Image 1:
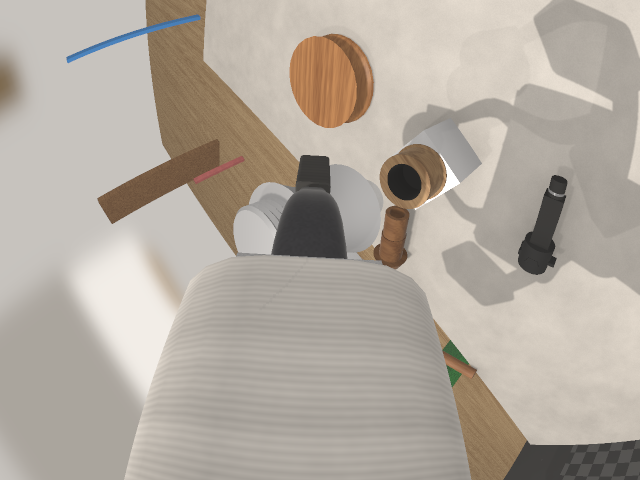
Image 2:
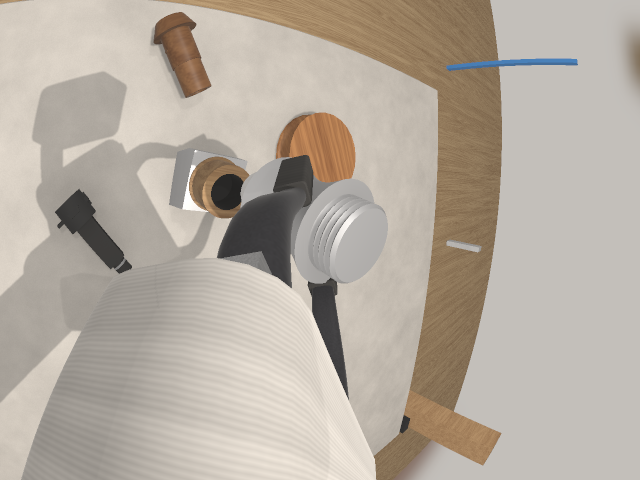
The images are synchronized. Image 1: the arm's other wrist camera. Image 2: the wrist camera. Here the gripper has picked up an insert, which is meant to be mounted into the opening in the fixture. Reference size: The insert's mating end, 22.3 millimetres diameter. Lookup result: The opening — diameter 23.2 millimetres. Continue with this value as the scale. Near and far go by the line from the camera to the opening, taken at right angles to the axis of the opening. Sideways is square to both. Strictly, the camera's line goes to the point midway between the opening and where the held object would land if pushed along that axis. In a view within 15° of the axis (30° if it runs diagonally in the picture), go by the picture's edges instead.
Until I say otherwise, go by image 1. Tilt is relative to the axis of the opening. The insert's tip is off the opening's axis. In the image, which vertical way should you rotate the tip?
Up
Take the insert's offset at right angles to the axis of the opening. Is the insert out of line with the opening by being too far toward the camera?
No
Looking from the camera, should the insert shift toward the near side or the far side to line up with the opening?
Near side
